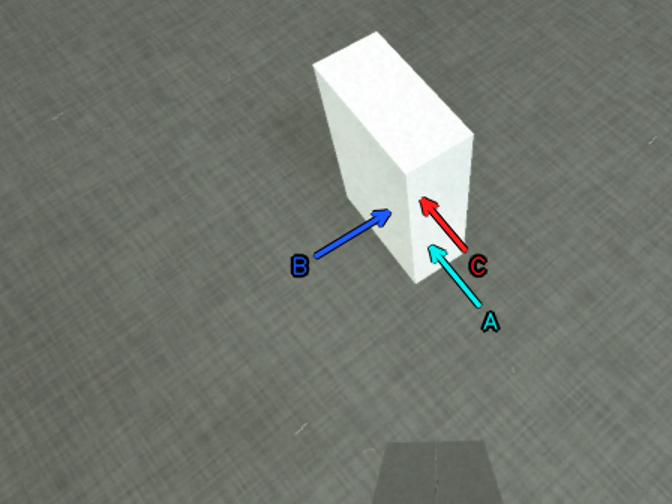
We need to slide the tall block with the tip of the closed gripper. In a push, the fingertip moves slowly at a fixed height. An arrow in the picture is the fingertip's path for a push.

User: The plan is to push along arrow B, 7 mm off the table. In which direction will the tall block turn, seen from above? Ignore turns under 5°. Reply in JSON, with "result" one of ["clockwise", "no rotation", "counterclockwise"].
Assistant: {"result": "clockwise"}
